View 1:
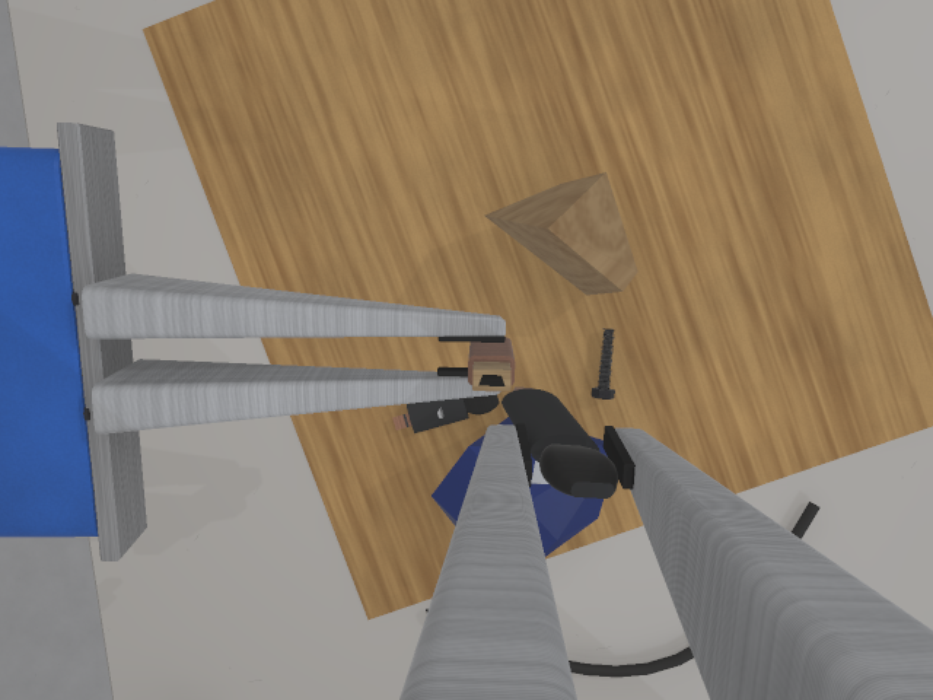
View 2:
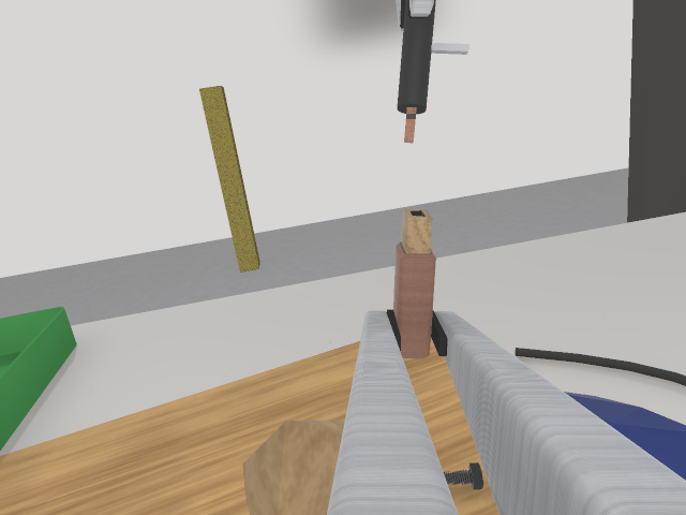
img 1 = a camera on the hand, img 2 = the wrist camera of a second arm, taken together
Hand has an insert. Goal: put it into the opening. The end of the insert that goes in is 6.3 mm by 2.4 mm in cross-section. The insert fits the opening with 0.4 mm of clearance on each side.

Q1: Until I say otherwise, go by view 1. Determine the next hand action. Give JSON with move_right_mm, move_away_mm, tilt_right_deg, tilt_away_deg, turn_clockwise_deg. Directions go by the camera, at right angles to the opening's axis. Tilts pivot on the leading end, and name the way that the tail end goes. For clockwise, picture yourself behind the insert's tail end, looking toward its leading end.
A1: {"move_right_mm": -7.6, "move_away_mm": 0.9, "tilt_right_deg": -10, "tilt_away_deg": -5, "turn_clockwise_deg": -7}
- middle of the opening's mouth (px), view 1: [491, 380]
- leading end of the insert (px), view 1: [523, 391]
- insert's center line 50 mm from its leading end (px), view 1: [592, 490]
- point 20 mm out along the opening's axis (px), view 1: [492, 402]
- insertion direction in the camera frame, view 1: [0.02, -0.22, 0.98]
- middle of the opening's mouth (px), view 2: [417, 213]
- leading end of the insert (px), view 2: [408, 141]
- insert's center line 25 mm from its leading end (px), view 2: [417, 39]
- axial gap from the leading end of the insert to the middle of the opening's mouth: 17.0 mm
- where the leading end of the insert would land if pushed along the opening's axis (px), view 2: [405, 207]
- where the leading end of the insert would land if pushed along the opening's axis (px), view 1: [519, 374]
